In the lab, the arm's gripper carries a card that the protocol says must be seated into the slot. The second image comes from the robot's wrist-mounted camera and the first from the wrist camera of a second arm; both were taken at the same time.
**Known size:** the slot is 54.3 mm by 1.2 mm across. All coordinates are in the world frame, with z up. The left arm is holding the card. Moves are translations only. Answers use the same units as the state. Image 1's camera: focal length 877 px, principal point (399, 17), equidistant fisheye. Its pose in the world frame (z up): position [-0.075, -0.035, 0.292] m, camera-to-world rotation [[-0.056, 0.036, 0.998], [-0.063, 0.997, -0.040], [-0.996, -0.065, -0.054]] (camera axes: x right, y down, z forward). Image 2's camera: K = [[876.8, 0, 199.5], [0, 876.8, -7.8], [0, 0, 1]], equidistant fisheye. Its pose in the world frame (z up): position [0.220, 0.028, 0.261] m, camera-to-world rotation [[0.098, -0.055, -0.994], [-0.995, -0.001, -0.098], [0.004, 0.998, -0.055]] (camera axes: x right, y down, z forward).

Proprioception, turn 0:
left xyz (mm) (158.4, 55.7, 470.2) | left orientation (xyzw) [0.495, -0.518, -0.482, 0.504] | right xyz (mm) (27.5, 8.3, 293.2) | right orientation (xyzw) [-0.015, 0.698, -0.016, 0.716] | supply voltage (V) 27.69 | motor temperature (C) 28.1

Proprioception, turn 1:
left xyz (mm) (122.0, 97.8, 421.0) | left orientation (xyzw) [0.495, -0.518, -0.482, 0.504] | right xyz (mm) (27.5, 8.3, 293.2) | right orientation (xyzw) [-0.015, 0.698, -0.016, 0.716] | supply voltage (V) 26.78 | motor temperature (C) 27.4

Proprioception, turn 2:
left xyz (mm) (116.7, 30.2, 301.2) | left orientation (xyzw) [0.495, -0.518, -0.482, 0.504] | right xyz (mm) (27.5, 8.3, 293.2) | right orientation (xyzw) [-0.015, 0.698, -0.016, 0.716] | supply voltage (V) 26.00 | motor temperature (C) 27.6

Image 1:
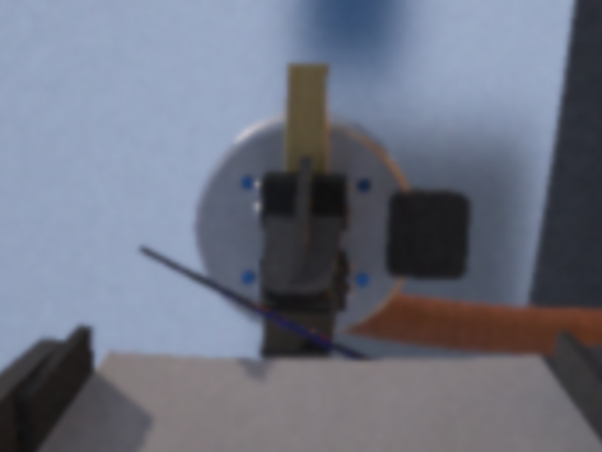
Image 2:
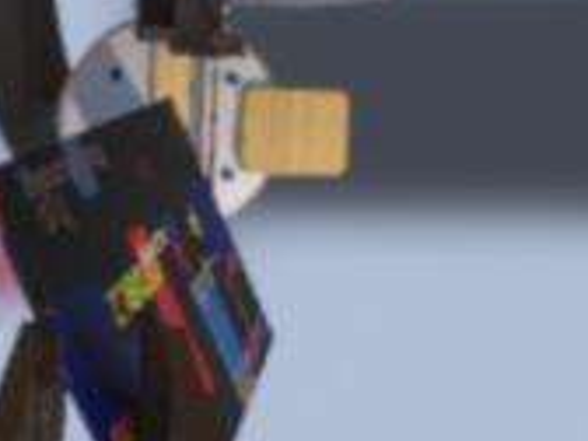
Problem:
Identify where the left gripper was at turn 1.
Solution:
(122.0, 97.8, 421.0)

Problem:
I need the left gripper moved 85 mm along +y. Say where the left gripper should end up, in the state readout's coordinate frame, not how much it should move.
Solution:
(116.7, 115.2, 301.2)

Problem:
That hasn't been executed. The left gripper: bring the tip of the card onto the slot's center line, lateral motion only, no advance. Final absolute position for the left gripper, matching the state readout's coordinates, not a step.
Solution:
(116.8, 31.1, 298.2)
